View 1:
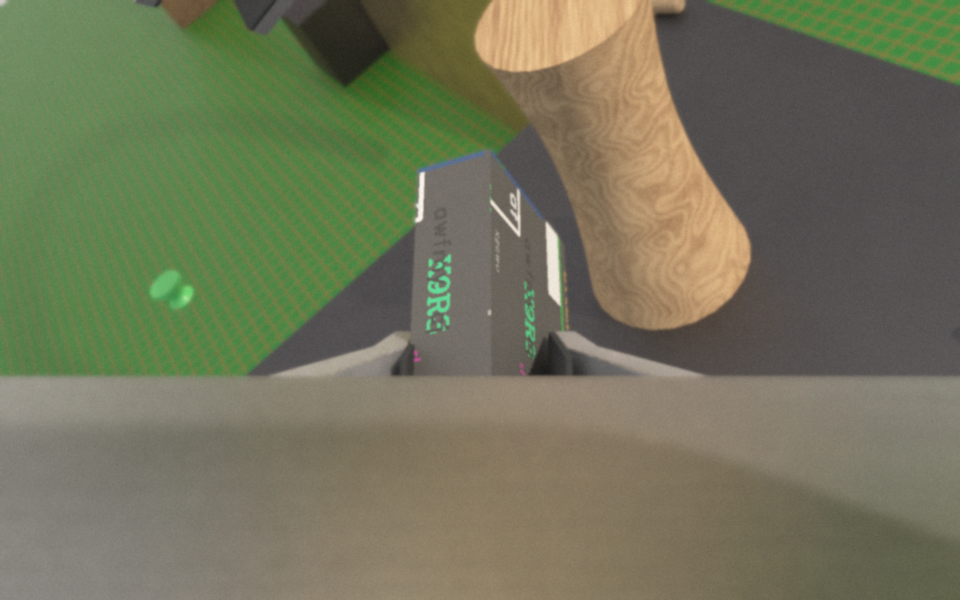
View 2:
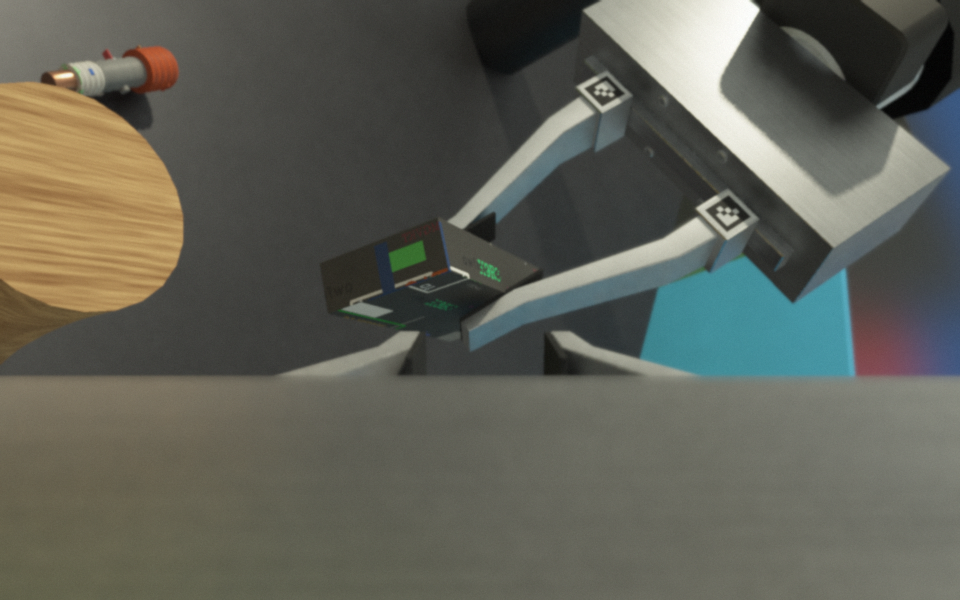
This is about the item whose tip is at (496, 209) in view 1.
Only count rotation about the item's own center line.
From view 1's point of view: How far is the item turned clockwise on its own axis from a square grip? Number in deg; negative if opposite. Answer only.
-26
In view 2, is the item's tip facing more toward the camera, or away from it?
toward
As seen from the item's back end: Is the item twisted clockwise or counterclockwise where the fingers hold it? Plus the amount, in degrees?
26° counterclockwise
